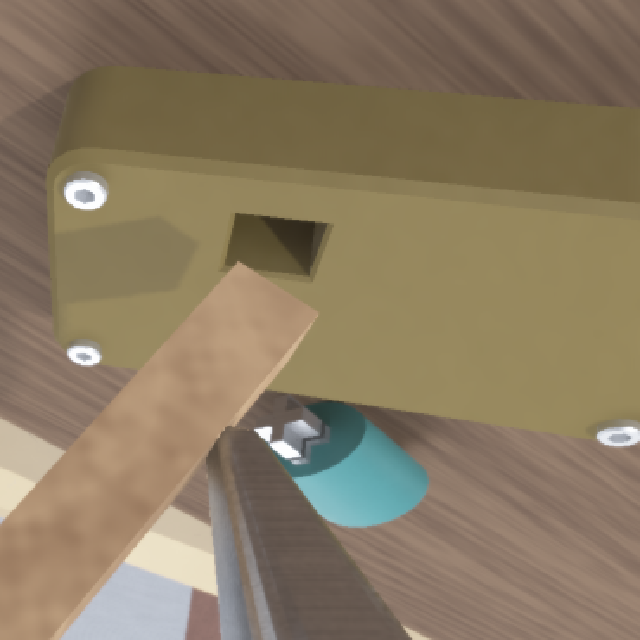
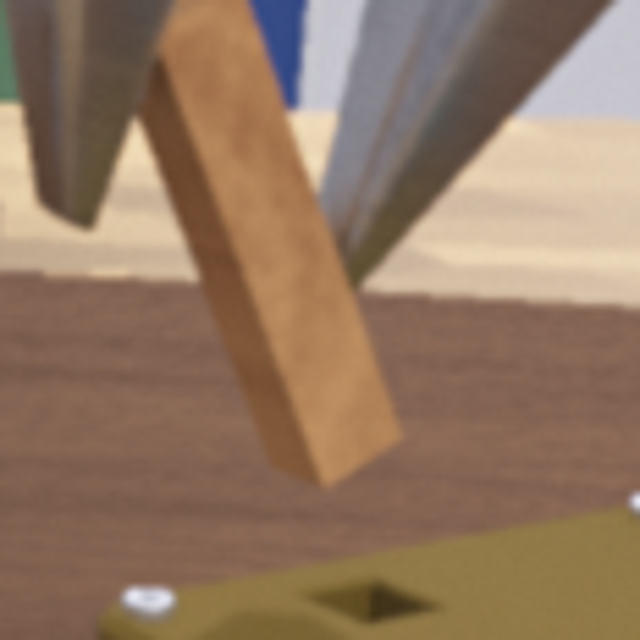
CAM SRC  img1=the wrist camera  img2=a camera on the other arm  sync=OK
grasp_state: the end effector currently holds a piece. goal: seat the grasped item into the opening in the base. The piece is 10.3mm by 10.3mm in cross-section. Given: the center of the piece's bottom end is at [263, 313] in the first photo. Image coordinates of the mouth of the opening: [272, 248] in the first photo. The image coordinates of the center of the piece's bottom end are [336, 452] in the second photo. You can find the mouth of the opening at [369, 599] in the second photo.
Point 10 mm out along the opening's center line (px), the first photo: [264, 314]
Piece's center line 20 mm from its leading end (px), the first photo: [162, 430]

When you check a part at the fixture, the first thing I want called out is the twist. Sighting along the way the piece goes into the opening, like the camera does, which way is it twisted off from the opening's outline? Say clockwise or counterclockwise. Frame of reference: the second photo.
clockwise

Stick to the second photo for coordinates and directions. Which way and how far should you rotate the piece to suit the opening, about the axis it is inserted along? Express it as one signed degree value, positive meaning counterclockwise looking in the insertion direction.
+8°
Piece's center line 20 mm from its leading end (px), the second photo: [274, 285]

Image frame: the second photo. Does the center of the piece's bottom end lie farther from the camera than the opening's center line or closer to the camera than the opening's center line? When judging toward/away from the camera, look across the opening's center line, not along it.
Farther

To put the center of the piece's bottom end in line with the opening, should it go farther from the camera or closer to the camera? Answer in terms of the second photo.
Closer

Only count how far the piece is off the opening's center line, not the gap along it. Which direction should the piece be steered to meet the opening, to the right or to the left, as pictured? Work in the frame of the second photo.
It should be steered to the right.

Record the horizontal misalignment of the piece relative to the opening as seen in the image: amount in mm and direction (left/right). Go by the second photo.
5.0 mm left
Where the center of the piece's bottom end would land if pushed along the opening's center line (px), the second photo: [323, 583]

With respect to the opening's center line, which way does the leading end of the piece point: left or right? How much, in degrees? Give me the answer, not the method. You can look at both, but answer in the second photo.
23° right
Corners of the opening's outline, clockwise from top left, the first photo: [235, 216], [327, 226], [308, 279], [223, 269]
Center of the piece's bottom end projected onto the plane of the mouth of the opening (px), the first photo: [276, 214]

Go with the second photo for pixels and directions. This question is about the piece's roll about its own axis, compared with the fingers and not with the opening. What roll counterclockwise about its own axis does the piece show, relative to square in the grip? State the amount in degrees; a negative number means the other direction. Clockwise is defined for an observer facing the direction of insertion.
-2

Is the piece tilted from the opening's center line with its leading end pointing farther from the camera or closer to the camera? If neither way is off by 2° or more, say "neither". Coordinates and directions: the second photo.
Farther
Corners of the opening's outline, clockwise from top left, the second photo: [297, 592], [372, 578], [442, 606], [366, 622]
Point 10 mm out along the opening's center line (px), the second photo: [379, 508]
